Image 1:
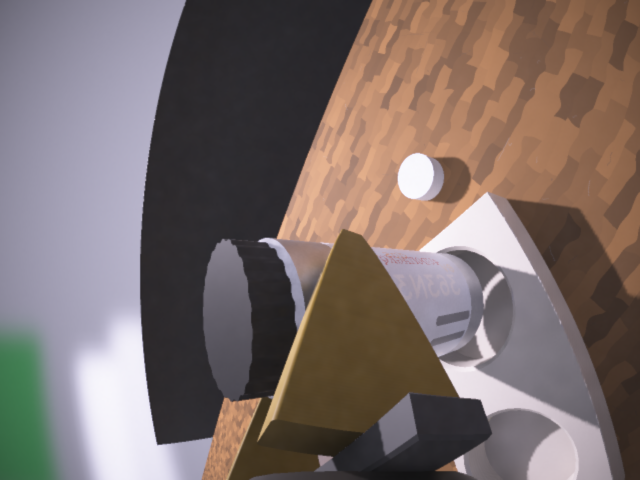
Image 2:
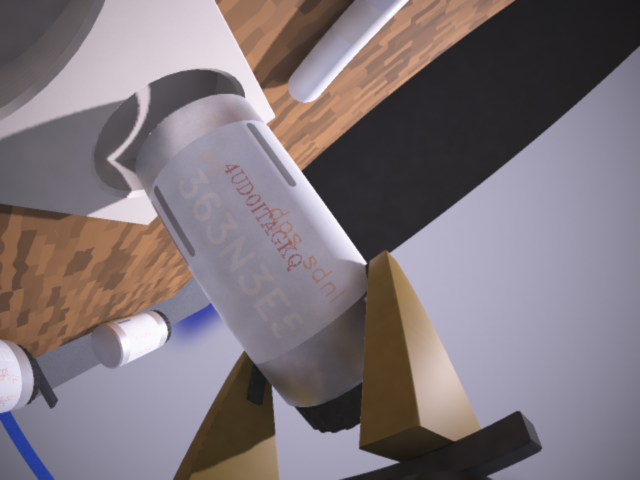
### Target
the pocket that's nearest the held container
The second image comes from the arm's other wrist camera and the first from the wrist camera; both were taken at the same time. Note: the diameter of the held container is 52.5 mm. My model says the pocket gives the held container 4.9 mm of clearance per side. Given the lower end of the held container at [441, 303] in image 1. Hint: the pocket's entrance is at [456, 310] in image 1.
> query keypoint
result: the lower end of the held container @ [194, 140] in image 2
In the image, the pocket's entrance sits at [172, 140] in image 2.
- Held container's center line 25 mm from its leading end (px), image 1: [412, 306]
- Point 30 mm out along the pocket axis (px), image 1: [422, 319]
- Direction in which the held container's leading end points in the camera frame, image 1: [0.82, 0.08, 0.57]
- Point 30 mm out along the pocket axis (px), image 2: [211, 200]
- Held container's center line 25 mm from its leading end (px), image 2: [225, 189]
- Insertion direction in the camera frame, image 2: [-0.60, -0.79, 0.07]
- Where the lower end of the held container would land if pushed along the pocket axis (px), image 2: [191, 136]
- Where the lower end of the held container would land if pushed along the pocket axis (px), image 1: [443, 302]
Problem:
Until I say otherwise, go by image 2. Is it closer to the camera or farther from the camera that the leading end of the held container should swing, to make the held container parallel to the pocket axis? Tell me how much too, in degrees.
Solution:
2° farther
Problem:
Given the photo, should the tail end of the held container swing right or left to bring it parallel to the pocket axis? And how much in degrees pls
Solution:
2° right
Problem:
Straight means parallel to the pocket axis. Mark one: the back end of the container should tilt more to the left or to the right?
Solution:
right
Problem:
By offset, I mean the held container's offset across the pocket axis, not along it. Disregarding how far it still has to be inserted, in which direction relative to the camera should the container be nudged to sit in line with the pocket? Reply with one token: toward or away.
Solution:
toward
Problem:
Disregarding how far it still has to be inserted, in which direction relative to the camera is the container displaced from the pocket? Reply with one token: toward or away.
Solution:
away
